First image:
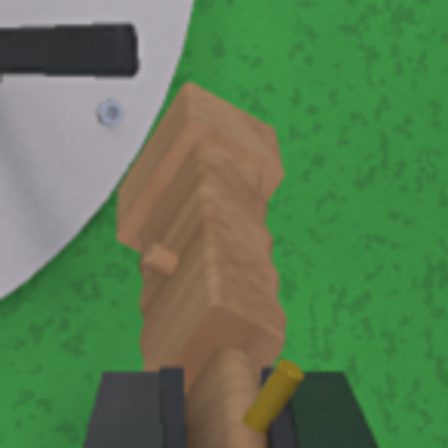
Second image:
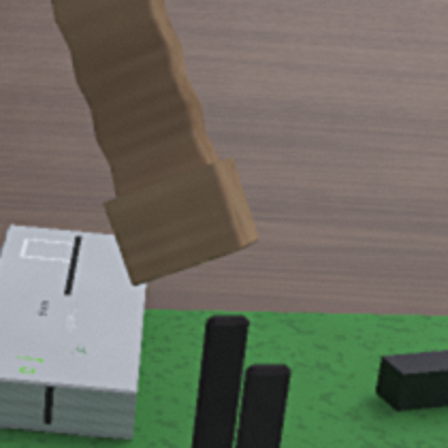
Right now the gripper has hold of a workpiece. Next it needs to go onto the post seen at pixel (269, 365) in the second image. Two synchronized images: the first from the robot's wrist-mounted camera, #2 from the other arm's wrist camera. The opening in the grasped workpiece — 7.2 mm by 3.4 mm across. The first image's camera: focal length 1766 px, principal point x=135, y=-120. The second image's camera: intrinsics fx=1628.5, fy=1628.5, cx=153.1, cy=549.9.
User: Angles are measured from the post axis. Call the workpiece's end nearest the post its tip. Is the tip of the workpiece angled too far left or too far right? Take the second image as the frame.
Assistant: Too far right
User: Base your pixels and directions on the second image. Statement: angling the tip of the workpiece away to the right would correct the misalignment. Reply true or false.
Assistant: false
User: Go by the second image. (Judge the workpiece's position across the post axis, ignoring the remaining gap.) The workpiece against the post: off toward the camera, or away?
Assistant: toward the camera
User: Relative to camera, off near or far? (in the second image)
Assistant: Near
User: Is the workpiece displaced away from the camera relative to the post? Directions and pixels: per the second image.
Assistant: No
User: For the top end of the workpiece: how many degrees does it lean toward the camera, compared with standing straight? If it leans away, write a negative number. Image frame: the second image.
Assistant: -17°
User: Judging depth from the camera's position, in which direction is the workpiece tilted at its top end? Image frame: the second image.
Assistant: Away from the camera's position
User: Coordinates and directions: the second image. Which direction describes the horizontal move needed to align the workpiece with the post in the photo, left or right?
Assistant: Right
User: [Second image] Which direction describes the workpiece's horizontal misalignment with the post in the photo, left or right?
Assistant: Left
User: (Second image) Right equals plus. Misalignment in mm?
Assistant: -11.3 mm
